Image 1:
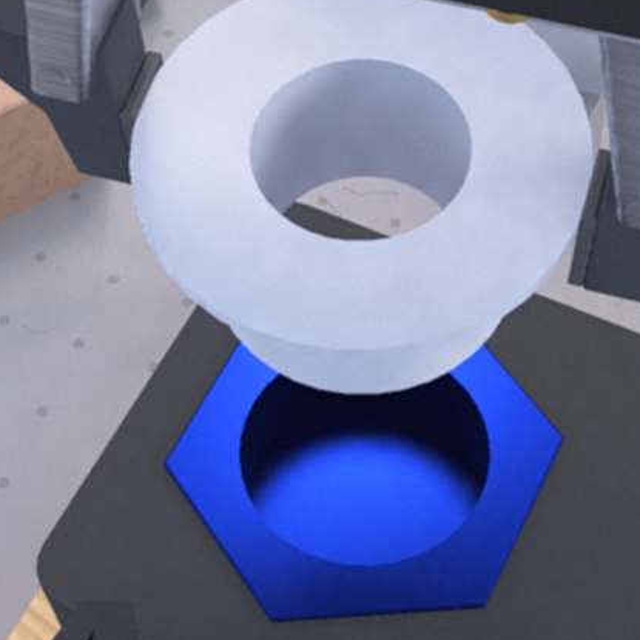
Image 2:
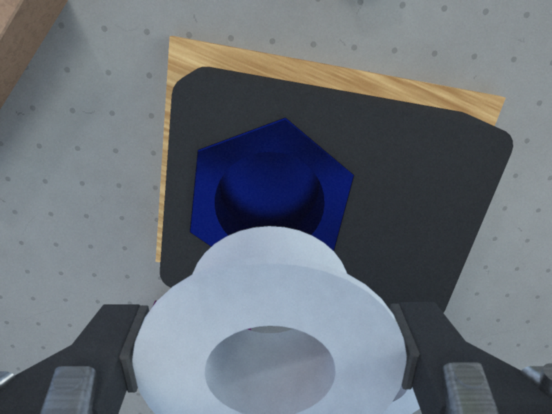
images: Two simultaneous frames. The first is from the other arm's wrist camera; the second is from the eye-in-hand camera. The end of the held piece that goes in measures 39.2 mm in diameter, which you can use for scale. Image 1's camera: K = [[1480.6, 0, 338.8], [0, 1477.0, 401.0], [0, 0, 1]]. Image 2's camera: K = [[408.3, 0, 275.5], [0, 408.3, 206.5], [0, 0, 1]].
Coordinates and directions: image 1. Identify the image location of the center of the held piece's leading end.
(363, 258)
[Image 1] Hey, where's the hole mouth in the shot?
(364, 449)
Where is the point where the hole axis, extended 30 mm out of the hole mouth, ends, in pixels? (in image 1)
(364, 351)
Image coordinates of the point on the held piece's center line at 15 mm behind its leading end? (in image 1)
(361, 191)
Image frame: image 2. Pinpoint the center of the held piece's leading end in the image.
(270, 294)
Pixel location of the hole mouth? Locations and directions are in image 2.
(269, 205)
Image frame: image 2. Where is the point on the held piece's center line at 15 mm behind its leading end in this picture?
(270, 340)
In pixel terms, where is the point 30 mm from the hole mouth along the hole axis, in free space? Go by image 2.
(269, 245)
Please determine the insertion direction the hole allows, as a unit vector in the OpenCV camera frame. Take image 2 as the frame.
[-0.02, -0.41, 0.91]
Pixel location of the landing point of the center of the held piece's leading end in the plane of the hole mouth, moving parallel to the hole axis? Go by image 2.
(269, 206)
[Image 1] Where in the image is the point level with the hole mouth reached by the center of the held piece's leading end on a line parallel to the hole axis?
(363, 452)
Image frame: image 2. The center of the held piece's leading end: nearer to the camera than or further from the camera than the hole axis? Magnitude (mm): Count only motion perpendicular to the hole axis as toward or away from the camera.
1 mm further
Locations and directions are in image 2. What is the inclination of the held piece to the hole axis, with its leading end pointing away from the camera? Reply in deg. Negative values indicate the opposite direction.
-3.4
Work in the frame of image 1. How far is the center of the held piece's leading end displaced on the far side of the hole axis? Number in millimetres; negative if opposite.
-1
